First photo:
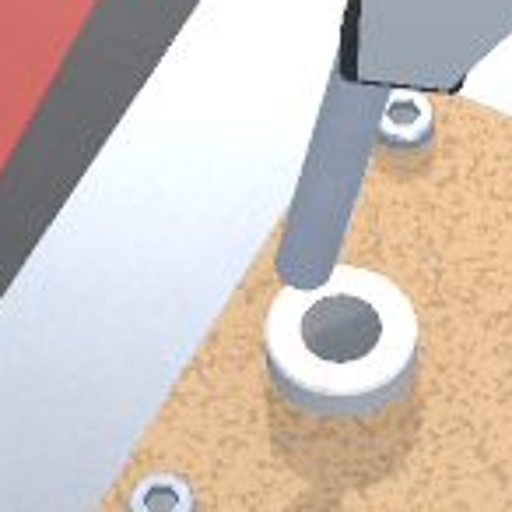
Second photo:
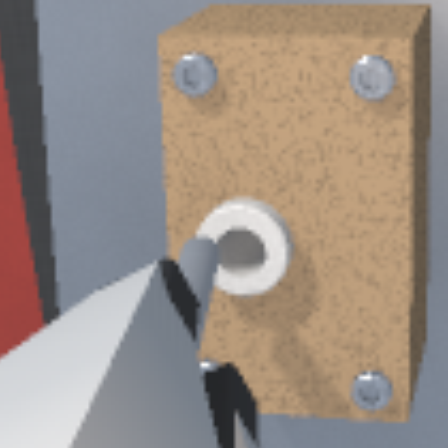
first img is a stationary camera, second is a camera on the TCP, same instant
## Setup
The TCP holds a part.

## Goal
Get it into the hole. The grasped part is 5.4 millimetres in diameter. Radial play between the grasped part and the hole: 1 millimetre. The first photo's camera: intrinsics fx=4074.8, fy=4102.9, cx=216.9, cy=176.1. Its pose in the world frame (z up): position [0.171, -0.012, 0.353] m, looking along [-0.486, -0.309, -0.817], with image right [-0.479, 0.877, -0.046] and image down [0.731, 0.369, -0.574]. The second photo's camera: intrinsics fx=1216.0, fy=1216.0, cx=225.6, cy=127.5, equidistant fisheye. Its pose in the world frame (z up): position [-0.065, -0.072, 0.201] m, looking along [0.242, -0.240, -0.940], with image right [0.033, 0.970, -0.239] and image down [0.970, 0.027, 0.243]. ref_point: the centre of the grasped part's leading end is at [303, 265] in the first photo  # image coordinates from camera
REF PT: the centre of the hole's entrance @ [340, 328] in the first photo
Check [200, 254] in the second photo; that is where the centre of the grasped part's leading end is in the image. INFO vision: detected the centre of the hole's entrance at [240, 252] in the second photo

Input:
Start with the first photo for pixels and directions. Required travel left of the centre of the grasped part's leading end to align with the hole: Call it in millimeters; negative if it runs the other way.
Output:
-3.1

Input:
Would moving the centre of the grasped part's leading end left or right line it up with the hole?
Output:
Right

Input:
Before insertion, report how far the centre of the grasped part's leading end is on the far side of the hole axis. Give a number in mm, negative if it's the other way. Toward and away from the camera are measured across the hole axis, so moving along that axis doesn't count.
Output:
3.4

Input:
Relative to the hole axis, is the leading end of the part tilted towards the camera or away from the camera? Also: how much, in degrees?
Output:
Away, 2 deg

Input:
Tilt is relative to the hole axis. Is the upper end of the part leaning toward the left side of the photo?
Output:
No

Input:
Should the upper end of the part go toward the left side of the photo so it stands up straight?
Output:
Yes
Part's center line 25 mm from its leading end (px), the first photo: [351, 110]
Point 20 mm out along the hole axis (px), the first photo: [335, 202]
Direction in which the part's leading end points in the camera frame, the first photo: [-0.15, 0.54, 0.83]
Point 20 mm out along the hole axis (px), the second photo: [205, 304]
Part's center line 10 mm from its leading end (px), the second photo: [194, 275]
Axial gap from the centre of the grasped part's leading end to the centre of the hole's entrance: 5.4 mm
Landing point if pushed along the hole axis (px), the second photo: [210, 241]
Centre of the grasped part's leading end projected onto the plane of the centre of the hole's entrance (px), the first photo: [305, 298]
